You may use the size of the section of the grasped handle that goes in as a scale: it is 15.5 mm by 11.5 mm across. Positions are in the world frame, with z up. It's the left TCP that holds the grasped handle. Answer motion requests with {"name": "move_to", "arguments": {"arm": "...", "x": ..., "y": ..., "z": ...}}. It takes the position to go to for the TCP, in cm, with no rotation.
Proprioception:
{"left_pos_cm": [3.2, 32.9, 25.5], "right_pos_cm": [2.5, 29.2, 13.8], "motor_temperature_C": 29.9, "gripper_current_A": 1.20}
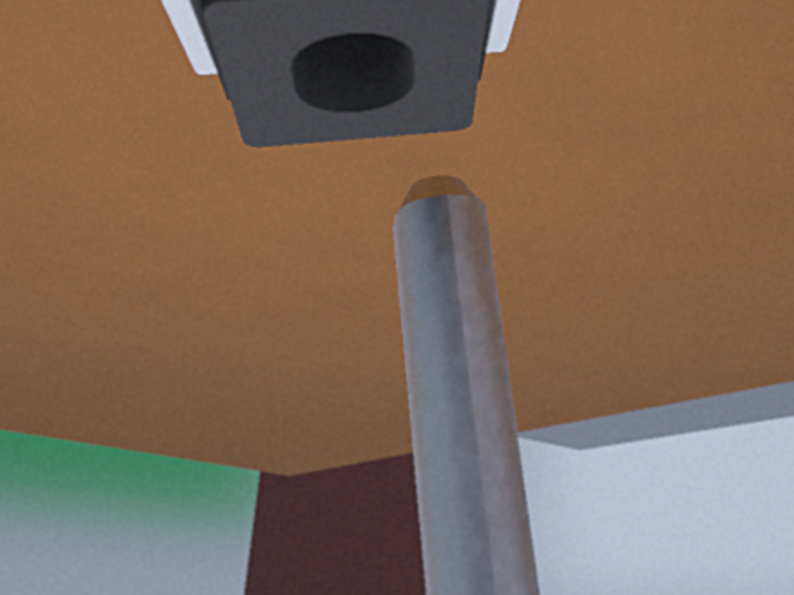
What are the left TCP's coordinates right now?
[3.2, 32.9, 25.5]
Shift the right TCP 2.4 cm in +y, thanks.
{"name": "move_to", "arguments": {"arm": "right", "x": 2.5, "y": 31.6, "z": 13.8}}
